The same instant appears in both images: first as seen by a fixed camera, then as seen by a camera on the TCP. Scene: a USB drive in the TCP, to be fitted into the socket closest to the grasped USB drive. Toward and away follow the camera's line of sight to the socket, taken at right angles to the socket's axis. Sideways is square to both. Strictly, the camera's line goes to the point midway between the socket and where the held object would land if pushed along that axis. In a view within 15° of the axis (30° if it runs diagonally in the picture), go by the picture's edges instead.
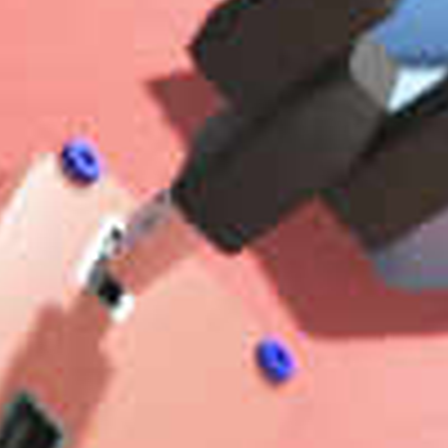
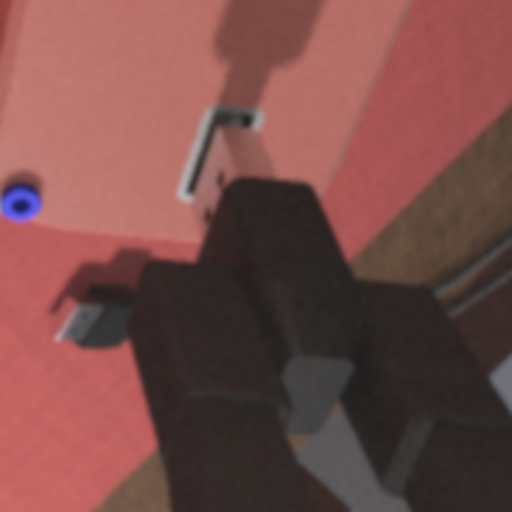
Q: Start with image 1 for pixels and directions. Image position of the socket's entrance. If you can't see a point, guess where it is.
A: (115, 267)

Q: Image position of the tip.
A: (130, 255)

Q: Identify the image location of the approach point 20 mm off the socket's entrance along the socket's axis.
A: (254, 161)

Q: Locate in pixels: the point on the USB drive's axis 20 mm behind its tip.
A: (270, 149)

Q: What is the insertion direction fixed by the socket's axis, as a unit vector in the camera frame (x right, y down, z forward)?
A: [-0.73, 0.53, 0.43]

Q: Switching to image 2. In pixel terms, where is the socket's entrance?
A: (219, 155)

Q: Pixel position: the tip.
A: (222, 168)

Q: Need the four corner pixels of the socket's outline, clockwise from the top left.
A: (213, 110), (256, 114), (224, 198), (184, 194)

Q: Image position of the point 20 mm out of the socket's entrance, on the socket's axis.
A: (262, 274)

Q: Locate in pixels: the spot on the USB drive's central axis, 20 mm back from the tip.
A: (266, 290)

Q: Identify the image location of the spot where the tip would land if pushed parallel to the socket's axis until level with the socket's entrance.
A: (218, 156)

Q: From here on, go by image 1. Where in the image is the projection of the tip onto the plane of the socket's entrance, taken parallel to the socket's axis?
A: (115, 267)

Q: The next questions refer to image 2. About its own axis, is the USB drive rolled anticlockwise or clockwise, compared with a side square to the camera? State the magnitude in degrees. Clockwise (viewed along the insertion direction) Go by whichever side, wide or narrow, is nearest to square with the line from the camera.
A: clockwise, 30°

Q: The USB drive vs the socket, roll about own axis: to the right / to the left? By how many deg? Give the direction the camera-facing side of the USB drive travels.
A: 0°

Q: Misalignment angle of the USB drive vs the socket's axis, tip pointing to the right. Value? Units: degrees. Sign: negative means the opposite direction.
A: 0

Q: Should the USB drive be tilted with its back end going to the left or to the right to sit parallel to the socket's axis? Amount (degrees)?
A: 0°

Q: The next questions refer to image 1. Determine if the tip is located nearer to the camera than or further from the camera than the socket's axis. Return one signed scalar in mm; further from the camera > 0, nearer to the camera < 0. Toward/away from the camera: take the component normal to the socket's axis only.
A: +0.1
